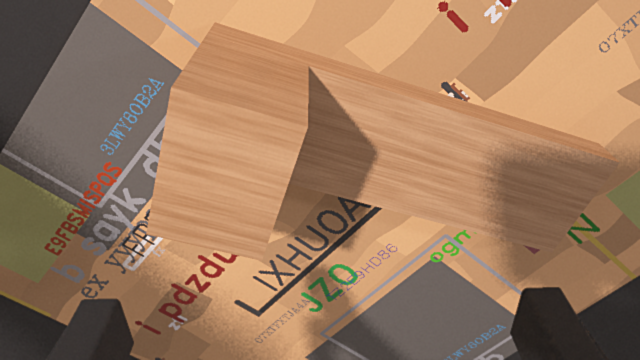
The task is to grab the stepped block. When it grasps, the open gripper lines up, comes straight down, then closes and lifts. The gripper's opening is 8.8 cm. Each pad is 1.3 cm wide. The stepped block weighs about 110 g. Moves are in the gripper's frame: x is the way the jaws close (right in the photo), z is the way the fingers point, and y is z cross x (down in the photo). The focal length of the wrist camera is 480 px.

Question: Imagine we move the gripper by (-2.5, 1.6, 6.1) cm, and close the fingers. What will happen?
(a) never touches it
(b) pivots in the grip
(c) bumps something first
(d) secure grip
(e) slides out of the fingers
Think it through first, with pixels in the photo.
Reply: Open fingertips: (124, 219) and (372, 213)
Their height above the table: 3.4 cm
Way in: clear.
The fingers overlap it by 2.8 cm from their tips.
They meet a corner or a slope.
That's too steep for friction to hold.
Answer: e
